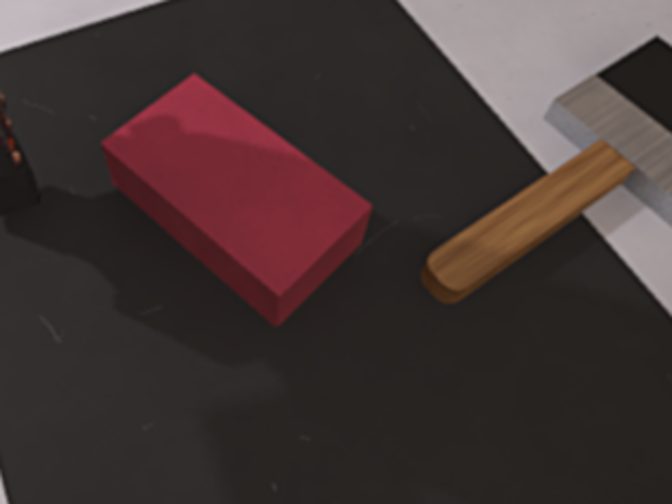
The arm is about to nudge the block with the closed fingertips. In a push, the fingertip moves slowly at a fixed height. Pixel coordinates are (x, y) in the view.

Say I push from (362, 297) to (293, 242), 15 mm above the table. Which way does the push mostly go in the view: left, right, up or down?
left

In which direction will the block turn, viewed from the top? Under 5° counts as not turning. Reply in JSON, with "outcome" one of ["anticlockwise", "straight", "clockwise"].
{"outcome": "straight"}
